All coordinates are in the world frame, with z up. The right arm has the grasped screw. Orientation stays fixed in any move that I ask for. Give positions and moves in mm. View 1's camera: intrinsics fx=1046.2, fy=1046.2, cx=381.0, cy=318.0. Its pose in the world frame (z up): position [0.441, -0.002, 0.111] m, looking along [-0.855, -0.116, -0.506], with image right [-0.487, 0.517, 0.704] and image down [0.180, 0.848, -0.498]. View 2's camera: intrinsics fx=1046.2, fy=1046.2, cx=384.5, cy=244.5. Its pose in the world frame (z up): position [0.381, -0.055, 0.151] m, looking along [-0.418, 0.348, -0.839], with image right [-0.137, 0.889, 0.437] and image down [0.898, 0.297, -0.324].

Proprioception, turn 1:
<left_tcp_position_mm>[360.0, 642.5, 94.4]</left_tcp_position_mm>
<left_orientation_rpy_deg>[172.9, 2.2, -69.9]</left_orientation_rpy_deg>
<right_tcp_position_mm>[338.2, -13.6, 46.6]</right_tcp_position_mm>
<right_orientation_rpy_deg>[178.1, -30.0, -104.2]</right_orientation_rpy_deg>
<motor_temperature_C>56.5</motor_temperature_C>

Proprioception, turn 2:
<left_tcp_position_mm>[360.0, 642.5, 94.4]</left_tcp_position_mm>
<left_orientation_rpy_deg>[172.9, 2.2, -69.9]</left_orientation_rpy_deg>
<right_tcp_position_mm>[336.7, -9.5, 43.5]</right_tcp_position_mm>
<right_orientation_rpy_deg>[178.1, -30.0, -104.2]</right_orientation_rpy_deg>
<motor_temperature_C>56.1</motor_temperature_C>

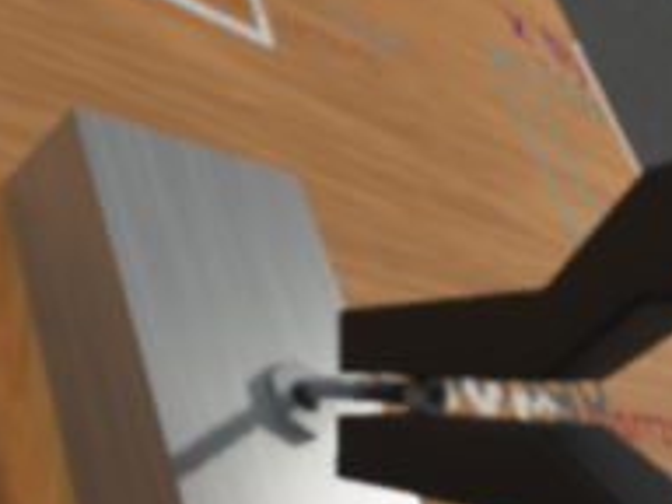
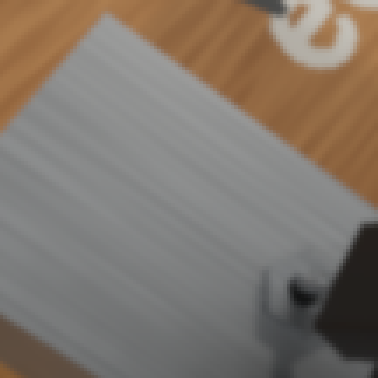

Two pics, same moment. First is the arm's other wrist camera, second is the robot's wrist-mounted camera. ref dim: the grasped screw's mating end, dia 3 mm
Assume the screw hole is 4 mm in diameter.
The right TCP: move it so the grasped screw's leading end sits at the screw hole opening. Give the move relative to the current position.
[1.3, 0.6, -0.9]
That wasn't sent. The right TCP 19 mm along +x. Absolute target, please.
[355.7, -9.5, 43.5]
